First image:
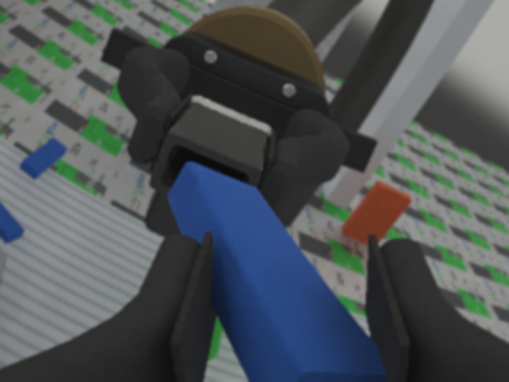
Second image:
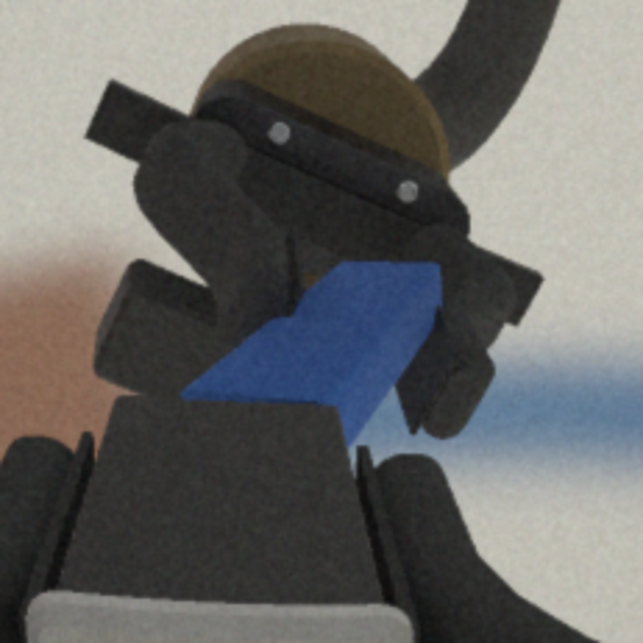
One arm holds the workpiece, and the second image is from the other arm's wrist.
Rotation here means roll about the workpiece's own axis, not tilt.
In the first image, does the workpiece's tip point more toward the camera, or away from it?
Away
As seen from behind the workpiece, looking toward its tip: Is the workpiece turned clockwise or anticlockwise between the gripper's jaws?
Clockwise
